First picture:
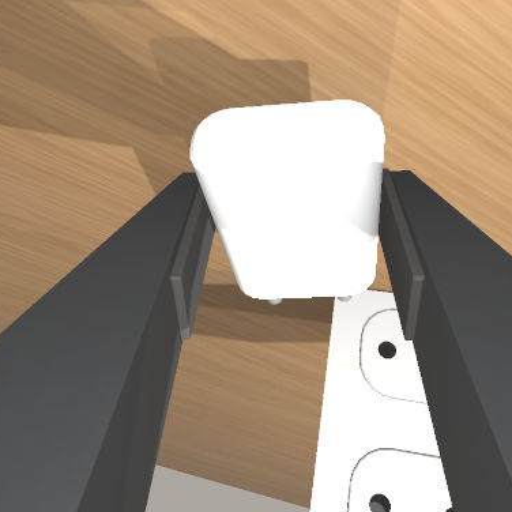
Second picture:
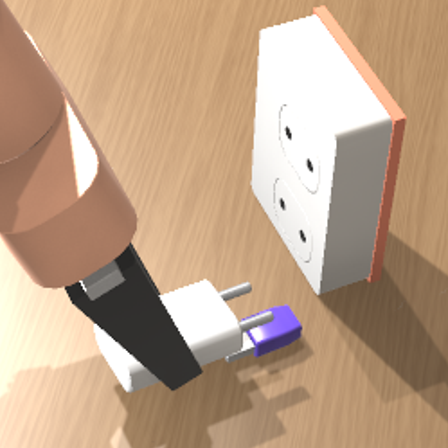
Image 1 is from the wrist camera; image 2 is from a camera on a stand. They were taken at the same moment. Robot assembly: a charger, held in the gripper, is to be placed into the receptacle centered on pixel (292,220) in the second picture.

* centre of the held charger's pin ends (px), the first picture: (309, 296)
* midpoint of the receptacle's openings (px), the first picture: (418, 354)
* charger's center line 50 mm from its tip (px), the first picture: (292, 183)
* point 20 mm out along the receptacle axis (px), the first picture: (428, 328)
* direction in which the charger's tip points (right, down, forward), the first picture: [0.12, 0.61, 0.78]
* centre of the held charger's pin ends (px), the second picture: (260, 300)
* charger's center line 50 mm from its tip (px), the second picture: (145, 343)
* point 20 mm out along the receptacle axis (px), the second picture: (248, 234)
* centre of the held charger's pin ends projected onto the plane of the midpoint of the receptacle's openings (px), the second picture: (328, 277)
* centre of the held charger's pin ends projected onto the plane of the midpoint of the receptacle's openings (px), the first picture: (311, 338)
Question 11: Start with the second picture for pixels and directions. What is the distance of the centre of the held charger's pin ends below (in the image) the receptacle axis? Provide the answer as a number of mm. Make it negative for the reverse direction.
26.8
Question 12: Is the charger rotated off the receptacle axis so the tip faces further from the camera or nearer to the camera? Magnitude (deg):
further, 2 degrees
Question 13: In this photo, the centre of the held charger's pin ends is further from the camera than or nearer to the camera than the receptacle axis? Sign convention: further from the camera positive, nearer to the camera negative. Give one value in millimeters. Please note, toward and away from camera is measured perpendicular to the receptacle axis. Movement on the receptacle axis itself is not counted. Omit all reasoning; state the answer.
-19.6
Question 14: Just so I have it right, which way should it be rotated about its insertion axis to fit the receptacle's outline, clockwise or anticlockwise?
Clockwise
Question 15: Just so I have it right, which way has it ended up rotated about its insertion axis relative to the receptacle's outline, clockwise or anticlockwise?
Anticlockwise
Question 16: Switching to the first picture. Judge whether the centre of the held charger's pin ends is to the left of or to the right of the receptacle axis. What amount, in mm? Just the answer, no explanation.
left, 33.1 mm
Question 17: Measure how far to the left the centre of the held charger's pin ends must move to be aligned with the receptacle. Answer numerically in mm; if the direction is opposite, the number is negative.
-33.1
